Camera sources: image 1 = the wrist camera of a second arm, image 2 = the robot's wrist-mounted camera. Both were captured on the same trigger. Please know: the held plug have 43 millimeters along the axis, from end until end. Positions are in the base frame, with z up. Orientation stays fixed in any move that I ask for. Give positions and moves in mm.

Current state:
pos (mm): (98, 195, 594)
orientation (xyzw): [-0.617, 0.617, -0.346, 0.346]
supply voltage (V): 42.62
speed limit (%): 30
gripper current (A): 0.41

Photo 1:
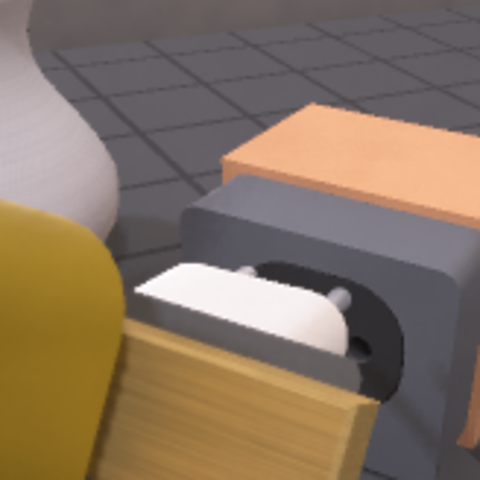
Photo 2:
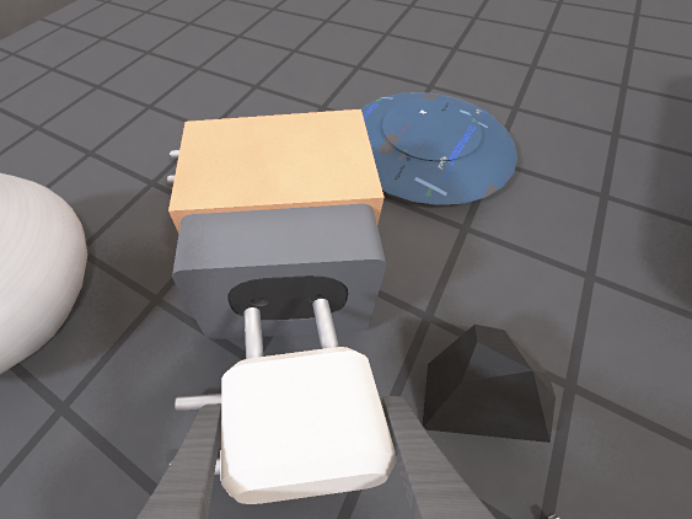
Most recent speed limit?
30%
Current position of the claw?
(98, 195, 594)
